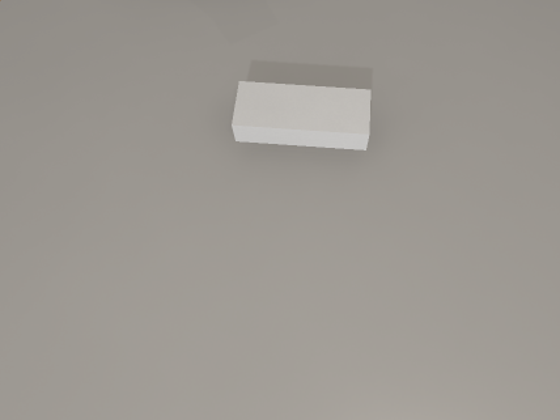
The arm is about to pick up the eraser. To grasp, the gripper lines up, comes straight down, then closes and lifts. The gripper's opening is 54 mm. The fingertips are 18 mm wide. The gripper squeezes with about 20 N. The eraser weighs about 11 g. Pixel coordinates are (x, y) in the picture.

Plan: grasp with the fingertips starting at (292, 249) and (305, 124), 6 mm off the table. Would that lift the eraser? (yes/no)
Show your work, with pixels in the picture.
Way in: a finger hits the eraser at (330, 115).
Answer: no
